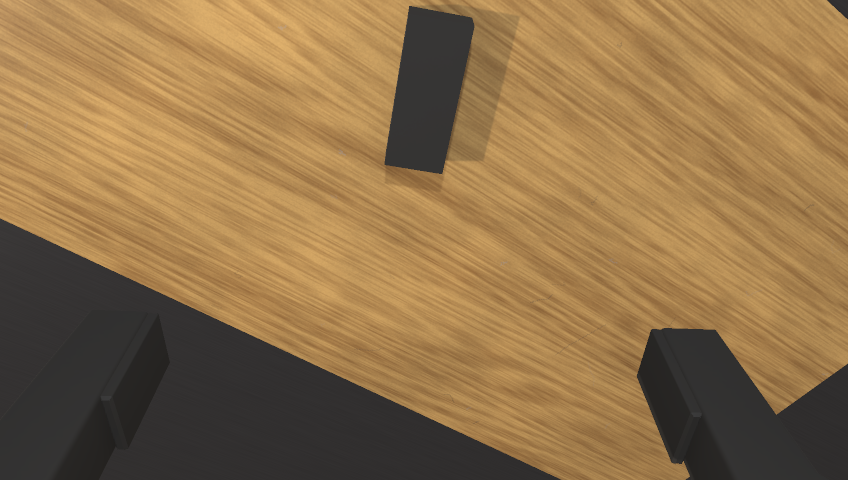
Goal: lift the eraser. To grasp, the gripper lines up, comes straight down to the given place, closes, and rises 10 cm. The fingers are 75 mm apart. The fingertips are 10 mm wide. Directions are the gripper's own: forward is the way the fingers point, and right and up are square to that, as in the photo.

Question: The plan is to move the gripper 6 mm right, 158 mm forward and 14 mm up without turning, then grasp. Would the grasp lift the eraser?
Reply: Yes

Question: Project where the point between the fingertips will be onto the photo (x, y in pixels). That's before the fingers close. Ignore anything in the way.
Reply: (433, 18)

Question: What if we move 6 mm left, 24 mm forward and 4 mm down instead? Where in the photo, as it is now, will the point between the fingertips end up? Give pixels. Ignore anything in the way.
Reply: (378, 278)

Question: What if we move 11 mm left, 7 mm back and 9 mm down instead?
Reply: (332, 417)

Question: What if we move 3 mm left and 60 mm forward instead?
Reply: (400, 173)

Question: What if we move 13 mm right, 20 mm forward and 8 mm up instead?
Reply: (484, 236)

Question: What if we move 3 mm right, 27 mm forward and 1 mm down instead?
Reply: (422, 256)

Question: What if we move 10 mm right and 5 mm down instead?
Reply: (465, 372)

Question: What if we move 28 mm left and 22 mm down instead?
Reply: (241, 434)

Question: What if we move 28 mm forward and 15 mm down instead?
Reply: (407, 307)
